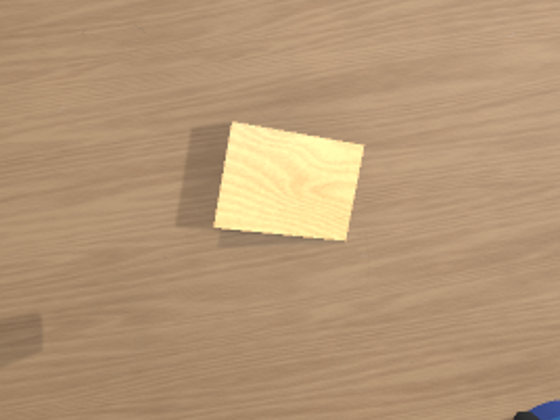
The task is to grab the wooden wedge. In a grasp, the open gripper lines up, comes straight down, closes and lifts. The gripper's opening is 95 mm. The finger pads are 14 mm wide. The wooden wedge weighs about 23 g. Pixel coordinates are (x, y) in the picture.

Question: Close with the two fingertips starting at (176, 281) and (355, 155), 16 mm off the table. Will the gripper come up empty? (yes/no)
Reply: yes
